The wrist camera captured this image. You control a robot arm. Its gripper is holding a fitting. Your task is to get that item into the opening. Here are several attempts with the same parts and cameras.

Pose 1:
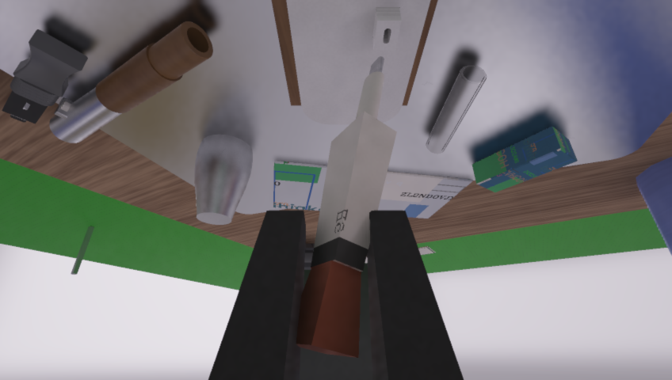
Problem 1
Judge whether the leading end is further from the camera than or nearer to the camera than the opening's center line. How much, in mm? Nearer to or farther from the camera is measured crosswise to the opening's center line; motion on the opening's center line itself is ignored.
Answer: nearer, 0.7 mm
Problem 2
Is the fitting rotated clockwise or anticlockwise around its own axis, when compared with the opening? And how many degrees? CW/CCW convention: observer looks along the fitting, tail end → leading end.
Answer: clockwise, 32°
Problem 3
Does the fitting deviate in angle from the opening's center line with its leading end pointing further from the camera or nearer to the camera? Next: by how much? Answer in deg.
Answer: further, 6°
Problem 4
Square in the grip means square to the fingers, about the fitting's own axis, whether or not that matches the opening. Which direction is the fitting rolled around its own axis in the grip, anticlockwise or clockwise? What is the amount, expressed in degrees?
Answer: clockwise, 32°
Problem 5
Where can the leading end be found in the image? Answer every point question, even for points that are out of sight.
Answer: (377, 62)

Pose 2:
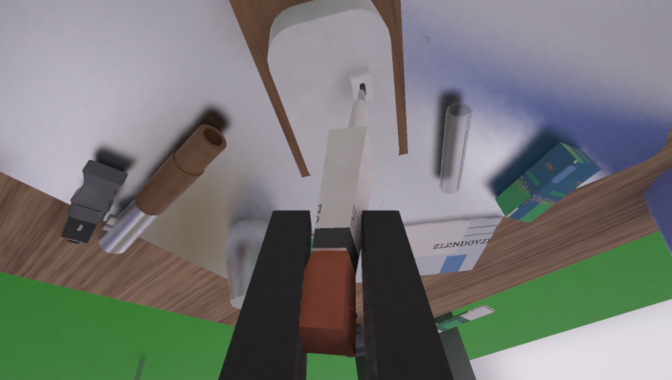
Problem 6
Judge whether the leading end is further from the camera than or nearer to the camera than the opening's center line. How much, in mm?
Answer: nearer, 4.0 mm
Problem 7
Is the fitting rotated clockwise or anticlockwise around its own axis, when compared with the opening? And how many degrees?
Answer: anticlockwise, 1°
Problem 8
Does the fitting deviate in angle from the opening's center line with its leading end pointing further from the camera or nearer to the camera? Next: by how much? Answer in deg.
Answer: further, 7°
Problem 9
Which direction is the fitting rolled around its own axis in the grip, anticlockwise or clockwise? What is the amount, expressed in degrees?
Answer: anticlockwise, 13°
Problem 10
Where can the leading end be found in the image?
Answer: (362, 96)

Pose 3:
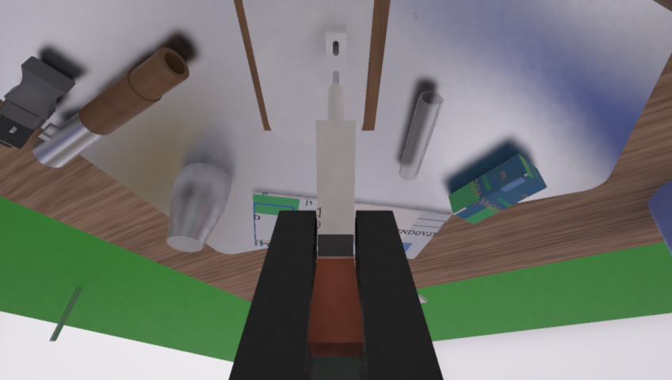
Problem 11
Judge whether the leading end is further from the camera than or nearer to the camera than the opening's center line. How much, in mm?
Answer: further, 0.1 mm
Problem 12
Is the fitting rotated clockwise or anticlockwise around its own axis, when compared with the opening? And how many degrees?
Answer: 0°
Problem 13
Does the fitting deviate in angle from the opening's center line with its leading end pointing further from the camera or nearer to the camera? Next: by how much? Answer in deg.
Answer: 0°
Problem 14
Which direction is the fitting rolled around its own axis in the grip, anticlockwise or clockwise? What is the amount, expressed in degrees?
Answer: 0°
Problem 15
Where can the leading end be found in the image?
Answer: (335, 77)

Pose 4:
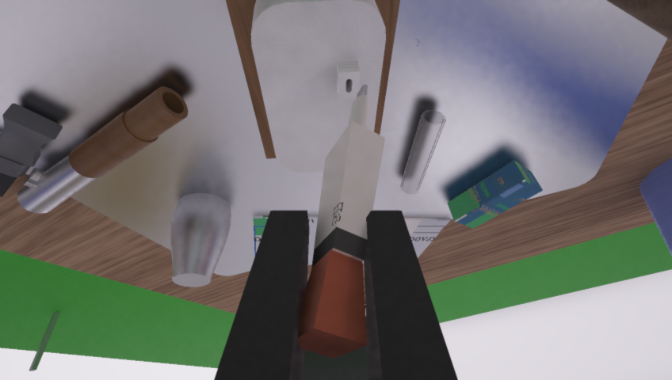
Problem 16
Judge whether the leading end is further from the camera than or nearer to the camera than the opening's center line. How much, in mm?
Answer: nearer, 1.8 mm
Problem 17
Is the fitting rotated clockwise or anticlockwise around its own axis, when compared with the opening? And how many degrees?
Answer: clockwise, 27°
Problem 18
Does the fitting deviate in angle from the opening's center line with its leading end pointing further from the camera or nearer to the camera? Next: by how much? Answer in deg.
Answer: further, 9°
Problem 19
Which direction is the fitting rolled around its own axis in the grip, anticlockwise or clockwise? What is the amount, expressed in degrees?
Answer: clockwise, 28°
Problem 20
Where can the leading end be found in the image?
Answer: (362, 90)

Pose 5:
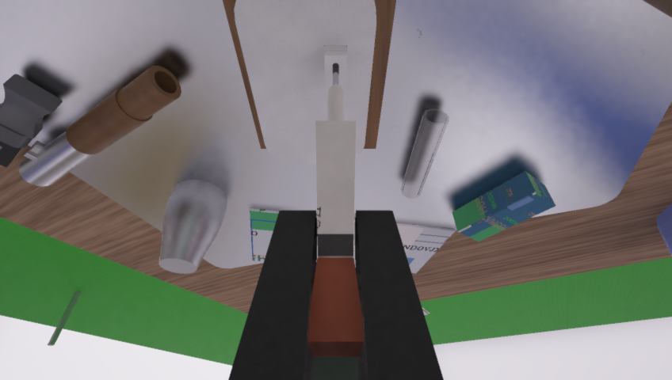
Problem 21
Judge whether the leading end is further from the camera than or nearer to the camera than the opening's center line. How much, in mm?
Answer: 0.0 mm
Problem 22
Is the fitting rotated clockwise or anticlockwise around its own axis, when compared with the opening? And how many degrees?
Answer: 0°
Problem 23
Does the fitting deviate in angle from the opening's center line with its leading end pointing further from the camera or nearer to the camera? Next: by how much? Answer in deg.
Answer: 0°
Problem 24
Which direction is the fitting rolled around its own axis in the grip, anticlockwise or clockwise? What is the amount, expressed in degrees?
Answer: 0°
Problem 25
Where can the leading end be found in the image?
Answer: (335, 79)

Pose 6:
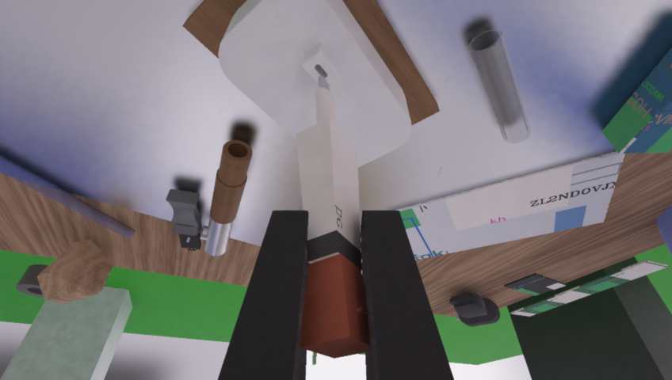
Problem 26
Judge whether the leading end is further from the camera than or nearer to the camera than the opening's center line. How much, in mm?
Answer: further, 1.0 mm
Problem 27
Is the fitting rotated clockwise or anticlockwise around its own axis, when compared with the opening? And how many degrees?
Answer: clockwise, 7°
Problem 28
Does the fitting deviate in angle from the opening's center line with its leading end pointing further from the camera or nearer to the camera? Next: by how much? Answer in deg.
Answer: further, 1°
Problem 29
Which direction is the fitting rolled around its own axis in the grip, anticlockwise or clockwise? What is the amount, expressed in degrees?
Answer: anticlockwise, 30°
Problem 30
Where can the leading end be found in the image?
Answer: (323, 82)

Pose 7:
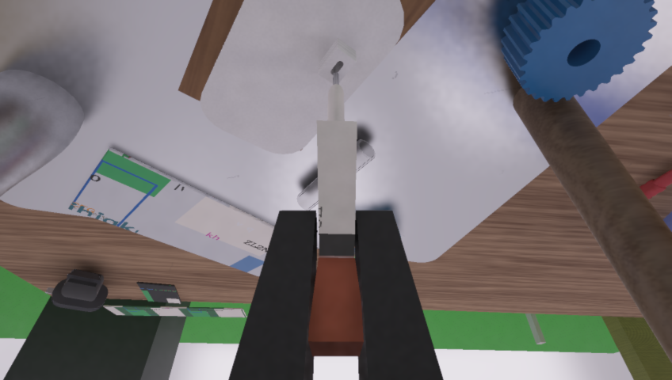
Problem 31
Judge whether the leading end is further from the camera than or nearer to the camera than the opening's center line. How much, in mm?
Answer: further, 3.1 mm
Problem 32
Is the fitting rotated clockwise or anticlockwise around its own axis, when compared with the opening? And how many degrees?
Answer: anticlockwise, 34°
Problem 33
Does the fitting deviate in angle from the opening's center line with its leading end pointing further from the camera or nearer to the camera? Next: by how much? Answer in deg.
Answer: 0°
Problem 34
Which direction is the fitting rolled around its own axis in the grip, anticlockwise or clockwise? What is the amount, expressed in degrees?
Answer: clockwise, 2°
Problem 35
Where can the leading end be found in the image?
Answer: (335, 79)

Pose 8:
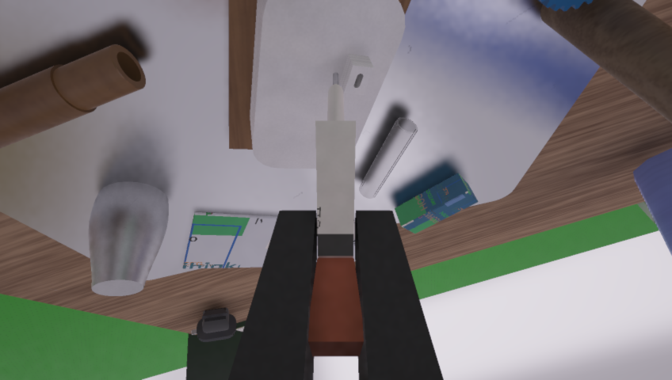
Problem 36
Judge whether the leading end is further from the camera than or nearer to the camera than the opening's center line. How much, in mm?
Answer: nearer, 4.2 mm
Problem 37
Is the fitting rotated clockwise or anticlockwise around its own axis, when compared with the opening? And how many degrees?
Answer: anticlockwise, 15°
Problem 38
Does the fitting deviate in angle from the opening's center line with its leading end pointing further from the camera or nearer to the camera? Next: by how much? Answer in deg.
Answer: further, 7°
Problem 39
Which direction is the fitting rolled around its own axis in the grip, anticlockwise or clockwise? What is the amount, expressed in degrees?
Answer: 0°
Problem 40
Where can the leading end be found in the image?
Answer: (335, 79)
